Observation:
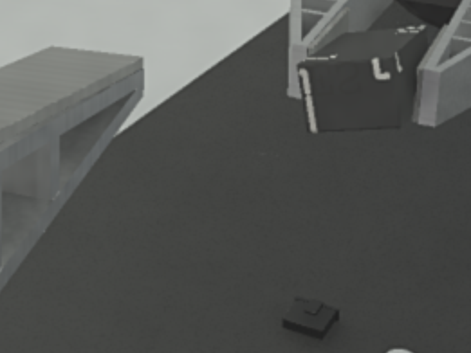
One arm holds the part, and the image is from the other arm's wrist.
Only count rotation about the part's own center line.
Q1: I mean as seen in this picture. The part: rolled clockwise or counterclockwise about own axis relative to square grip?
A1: Counterclockwise
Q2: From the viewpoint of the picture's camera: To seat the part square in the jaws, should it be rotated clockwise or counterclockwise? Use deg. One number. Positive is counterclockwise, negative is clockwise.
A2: -16
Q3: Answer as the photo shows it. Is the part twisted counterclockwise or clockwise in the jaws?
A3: Counterclockwise
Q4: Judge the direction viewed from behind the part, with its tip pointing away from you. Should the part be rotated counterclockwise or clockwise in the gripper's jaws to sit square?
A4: Counterclockwise
